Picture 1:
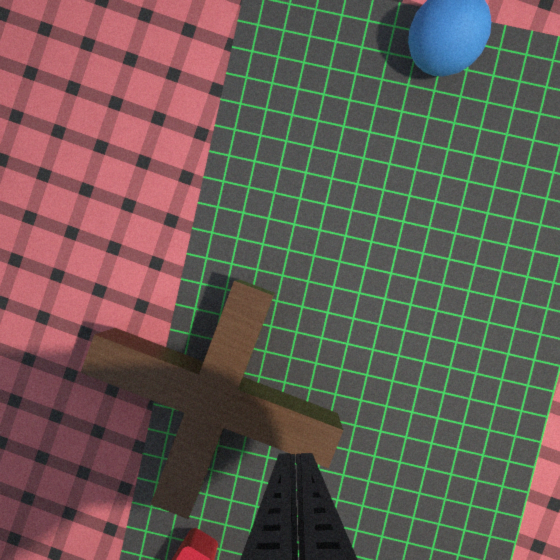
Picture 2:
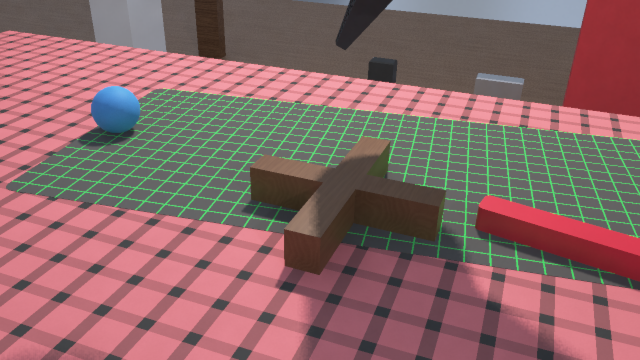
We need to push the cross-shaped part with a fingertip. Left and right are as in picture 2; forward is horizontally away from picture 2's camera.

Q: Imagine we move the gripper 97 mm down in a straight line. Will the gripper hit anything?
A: Yes
